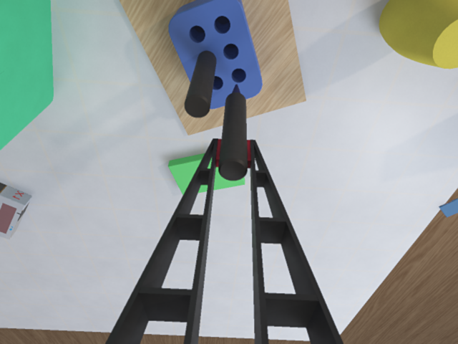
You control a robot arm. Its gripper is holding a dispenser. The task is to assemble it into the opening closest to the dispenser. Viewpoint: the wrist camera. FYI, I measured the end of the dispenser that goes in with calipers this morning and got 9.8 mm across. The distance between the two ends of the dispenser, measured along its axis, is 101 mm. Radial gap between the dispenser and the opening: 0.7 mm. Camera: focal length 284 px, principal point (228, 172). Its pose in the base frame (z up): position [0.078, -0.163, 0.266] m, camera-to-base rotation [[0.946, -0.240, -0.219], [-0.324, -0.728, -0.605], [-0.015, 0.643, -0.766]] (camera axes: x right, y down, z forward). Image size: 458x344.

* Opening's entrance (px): (238, 75)
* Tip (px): (236, 85)
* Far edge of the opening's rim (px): (238, 82)
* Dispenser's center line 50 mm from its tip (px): (235, 118)
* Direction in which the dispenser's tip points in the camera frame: [0.04, -0.64, 0.77]
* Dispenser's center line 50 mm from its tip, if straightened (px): (237, 119)
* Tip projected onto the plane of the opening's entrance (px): (236, 80)
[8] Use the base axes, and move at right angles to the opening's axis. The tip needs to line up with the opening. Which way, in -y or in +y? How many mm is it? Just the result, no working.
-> +y, 3 mm
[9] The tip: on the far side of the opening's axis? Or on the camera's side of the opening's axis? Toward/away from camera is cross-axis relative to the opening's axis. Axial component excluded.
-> Far side
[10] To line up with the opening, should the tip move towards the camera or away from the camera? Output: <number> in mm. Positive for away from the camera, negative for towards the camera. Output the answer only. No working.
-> -4
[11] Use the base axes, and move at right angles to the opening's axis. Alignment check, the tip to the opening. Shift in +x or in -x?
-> +x
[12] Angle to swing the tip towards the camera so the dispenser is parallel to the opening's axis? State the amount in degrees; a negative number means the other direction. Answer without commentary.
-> 1
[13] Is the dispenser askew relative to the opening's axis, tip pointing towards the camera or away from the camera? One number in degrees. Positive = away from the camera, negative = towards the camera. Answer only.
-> 1
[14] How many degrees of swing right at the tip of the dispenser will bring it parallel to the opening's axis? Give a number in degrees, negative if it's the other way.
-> -1
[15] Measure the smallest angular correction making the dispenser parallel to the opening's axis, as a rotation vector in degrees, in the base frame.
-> [1, 1, 0]
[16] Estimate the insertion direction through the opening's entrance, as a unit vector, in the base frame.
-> [0.00, 0.00, -1.00]
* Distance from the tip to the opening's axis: 4 mm
